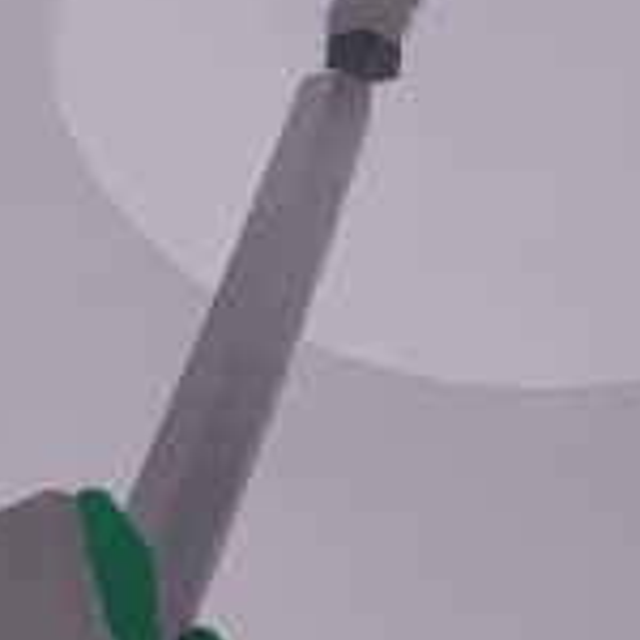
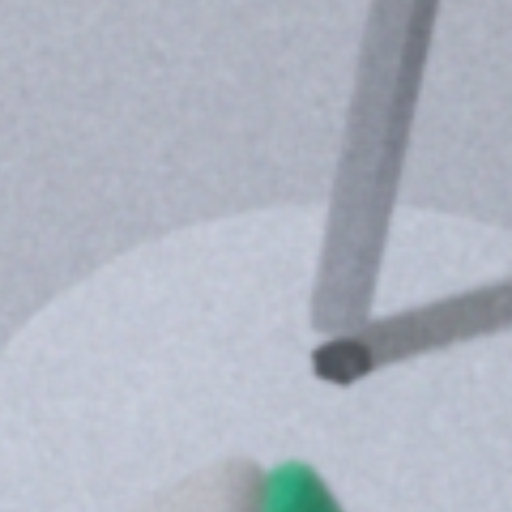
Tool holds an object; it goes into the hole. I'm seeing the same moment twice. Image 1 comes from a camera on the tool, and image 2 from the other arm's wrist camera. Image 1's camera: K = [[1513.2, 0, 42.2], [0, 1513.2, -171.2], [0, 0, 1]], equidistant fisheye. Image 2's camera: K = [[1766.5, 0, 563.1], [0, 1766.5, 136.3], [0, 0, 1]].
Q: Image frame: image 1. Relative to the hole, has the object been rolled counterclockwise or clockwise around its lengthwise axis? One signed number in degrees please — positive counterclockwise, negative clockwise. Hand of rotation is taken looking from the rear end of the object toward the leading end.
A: 0

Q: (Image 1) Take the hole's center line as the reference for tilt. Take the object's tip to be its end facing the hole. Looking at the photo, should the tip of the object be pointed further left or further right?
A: It should be pointed further left.

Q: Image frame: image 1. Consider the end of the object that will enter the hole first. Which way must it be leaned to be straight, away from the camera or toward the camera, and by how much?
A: Toward the camera, 12°

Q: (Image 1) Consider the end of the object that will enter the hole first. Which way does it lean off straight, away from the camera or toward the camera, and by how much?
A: Away from the camera, 12°

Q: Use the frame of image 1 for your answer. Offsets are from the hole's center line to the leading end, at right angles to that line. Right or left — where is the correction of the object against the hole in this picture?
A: Right

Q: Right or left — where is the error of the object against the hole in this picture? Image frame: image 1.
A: Left
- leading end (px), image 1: (337,97)
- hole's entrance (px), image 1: (362,57)
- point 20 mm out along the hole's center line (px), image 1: (311,281)
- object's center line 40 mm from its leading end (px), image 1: (169,541)
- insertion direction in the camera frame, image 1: [0.30, -0.60, 0.74]
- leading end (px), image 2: (336,322)
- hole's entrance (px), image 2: (342,360)
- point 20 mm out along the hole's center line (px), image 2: (348,208)
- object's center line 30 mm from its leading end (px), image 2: (394,45)
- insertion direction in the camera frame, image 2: [-0.11, 0.75, 0.66]
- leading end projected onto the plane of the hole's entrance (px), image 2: (335,352)
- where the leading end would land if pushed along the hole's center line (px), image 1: (346,54)
